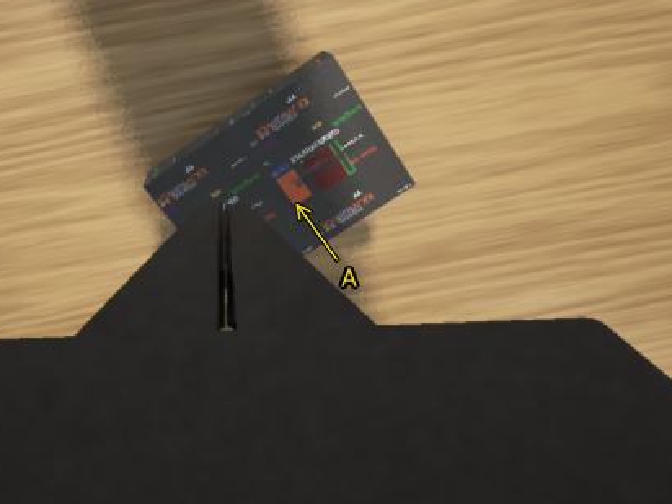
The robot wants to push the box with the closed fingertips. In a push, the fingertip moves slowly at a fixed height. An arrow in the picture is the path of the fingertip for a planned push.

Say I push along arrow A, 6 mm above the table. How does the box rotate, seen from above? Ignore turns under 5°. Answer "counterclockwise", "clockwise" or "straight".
straight
